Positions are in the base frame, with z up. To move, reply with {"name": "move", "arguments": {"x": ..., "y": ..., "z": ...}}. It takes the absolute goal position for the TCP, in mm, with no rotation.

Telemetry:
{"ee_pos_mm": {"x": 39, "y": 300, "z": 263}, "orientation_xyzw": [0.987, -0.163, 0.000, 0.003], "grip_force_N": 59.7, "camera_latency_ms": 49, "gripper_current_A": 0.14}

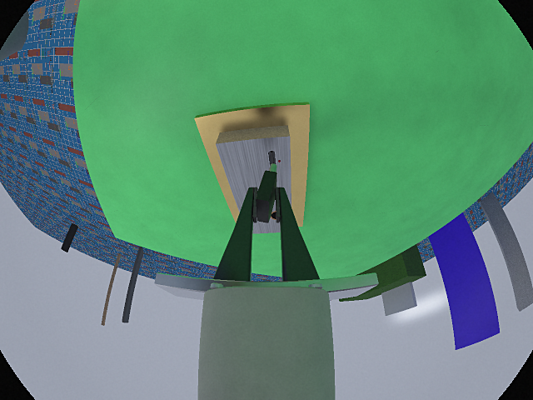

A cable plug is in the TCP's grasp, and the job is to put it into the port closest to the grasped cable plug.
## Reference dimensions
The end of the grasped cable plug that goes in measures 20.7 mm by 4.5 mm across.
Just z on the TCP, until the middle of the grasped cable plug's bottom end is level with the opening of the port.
{"name": "move", "arguments": {"x": 39, "y": 300, "z": 240}}
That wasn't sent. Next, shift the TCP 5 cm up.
{"name": "move", "arguments": {"x": 39, "y": 300, "z": 313}}
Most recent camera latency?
49 ms
